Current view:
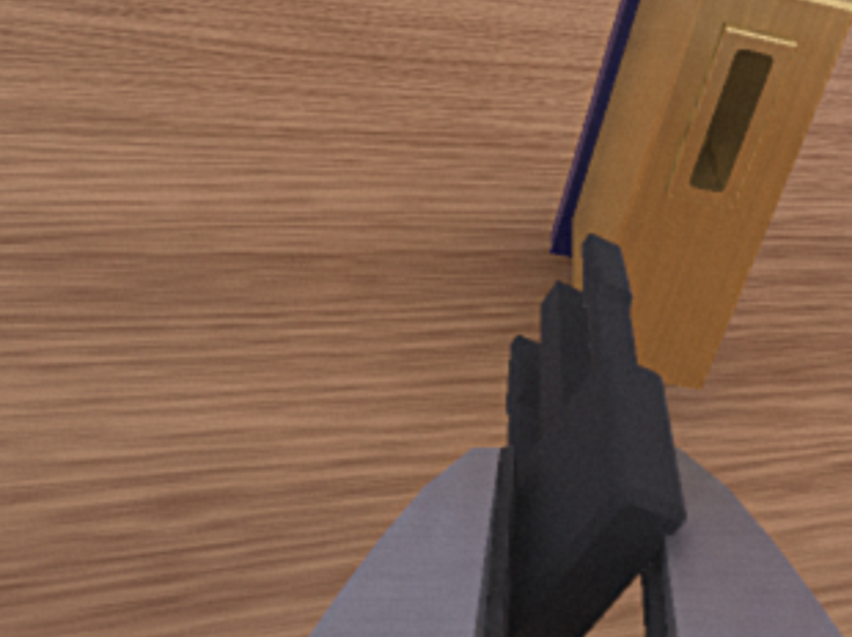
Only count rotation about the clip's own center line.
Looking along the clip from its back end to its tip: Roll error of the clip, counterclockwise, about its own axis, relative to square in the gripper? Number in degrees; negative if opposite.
-31
